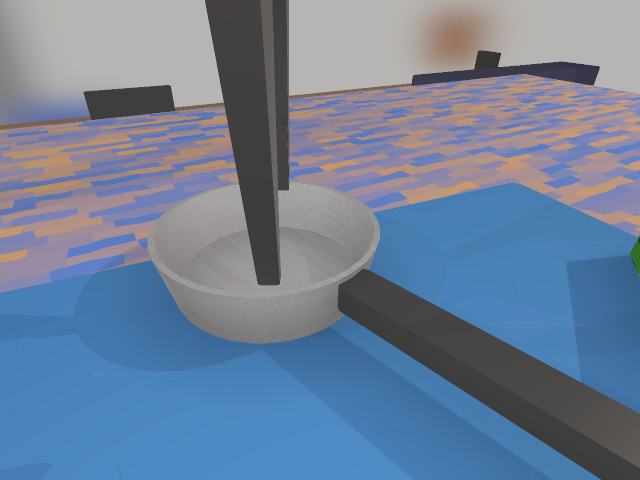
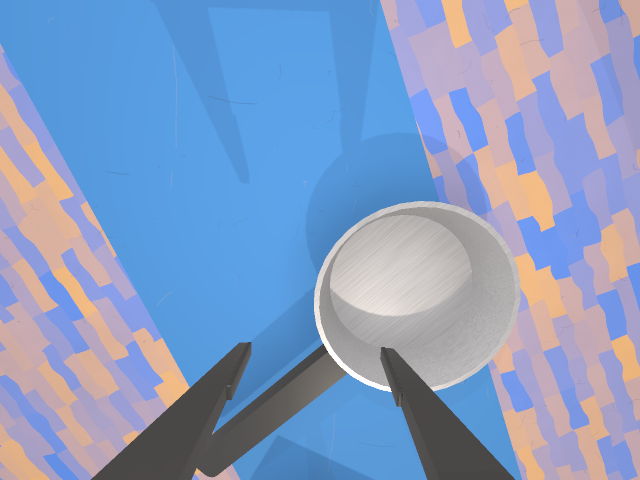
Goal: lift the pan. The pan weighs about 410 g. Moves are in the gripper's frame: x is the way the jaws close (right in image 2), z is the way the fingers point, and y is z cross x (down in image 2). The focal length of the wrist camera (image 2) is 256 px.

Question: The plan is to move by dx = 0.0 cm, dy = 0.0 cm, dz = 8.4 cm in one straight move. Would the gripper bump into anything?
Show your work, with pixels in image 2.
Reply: Path of the gripper's tip: (316, 350) to (318, 289)
Height above the table: 7.3 cm to -1.1 cm
After 7.0 cm, a finger hits the pan at (362, 301).
Answer: Yes.

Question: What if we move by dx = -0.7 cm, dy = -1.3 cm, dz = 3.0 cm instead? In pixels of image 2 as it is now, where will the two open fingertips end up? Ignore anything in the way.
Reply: (252, 300) and (359, 304)

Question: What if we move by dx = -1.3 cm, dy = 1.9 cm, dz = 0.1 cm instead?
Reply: (228, 378) and (352, 382)

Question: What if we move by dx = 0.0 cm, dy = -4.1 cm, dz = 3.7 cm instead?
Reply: (266, 253) and (372, 257)

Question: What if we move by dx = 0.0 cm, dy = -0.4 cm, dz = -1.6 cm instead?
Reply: (241, 361) and (389, 366)

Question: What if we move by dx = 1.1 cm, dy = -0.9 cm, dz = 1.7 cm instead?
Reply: (279, 316) and (394, 320)

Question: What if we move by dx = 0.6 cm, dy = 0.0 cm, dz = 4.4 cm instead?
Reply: (278, 309) and (375, 313)

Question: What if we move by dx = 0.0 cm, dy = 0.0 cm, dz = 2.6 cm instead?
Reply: (263, 322) and (371, 326)
